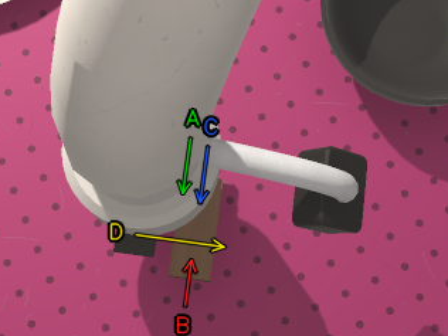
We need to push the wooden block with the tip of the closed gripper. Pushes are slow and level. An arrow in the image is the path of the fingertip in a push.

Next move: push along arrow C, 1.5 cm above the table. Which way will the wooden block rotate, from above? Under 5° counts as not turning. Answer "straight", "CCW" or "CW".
straight
